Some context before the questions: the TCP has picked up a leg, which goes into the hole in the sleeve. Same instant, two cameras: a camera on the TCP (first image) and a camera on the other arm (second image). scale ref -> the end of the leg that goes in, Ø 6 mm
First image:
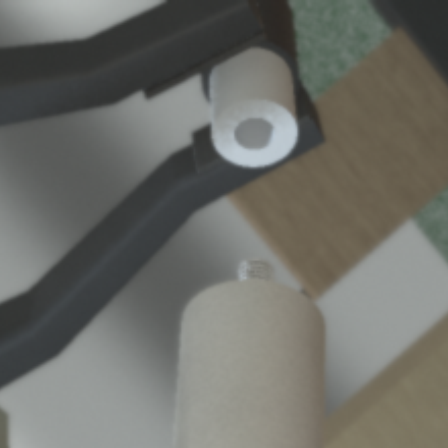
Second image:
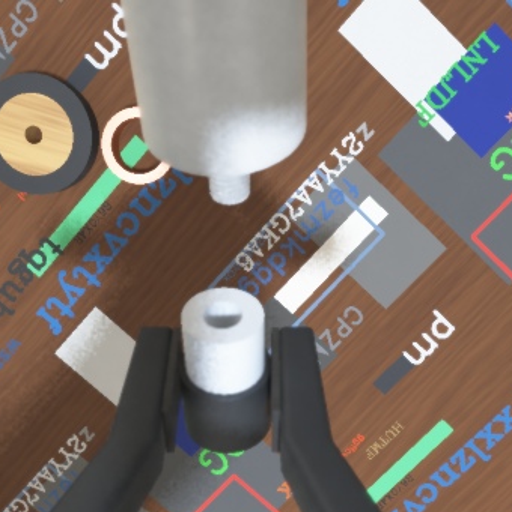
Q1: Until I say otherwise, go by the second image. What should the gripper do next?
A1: Swing the leg's tail end 2° right and 4° away from the camera, pivoting on its tip. Move the leg 0.0021 m left and 0.0026 m away from the camera. Then guide it straight in.
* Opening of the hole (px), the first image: (254, 134)
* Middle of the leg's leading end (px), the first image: (256, 269)
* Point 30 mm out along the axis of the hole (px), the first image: (264, 268)
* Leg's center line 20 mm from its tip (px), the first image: (252, 370)
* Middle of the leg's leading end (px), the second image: (230, 192)
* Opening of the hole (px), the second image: (222, 315)
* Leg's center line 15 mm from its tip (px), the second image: (222, 103)
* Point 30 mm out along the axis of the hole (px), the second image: (214, 168)
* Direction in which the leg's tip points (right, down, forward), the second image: [0.03, 0.61, 0.79]
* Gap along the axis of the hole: 0.0274 m
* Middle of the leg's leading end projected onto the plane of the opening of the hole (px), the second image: (235, 324)
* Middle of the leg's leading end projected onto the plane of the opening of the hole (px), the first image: (247, 148)
